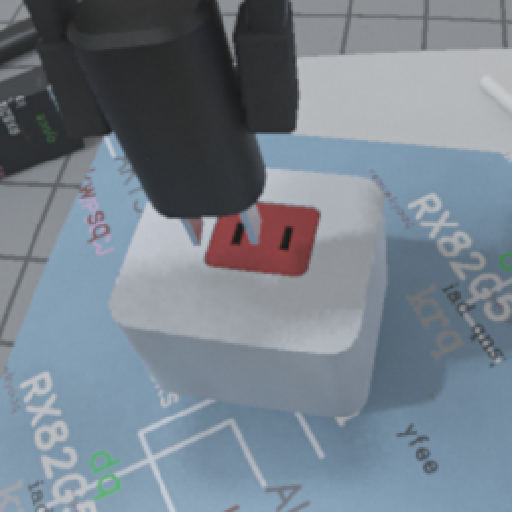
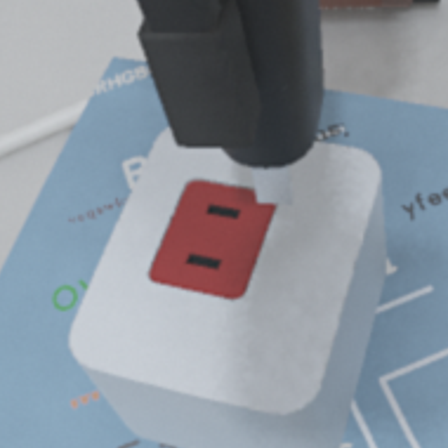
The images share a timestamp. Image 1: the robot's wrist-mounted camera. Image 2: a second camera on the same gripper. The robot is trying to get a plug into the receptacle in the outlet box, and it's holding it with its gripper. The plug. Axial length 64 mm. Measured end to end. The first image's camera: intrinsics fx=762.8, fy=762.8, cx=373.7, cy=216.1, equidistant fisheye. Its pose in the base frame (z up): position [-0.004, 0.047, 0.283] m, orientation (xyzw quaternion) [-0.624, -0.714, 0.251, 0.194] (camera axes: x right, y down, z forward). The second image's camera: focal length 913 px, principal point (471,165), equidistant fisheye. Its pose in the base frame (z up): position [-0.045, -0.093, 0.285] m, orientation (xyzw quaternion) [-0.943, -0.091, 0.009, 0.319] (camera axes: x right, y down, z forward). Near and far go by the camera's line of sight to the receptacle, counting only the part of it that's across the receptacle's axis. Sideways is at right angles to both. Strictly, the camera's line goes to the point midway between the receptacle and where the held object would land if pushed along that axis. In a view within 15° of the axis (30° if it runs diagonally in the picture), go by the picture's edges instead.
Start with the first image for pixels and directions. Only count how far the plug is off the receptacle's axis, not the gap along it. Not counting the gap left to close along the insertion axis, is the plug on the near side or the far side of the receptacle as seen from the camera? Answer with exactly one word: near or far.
near
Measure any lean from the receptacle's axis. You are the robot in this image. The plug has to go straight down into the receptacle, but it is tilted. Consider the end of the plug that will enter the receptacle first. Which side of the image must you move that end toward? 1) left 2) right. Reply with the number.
1
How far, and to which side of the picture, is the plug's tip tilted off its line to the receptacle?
3° to the right
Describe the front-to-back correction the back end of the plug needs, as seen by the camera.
Leaning away from the camera
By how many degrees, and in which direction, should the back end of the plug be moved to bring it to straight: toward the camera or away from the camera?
2°, away from the camera
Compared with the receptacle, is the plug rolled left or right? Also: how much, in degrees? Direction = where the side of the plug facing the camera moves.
8° right
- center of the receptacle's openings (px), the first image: (262,235)
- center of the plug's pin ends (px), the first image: (227,233)
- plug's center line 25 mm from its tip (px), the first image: (197,161)
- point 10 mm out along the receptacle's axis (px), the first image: (256,212)
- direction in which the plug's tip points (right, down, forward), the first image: [0.07, 0.56, 0.82]
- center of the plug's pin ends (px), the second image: (281,171)
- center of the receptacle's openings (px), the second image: (213,236)
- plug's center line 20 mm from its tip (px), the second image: (271,102)
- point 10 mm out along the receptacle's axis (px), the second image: (204,209)
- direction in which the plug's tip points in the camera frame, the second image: [-0.08, 0.57, 0.82]
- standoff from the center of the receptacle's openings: 2.66 cm
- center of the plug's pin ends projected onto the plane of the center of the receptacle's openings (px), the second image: (297,249)
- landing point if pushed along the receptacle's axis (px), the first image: (248,297)
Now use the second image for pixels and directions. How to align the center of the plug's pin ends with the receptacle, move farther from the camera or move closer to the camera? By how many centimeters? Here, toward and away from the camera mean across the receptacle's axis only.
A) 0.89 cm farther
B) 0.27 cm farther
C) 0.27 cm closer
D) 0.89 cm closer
A
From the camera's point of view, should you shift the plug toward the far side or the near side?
The far side
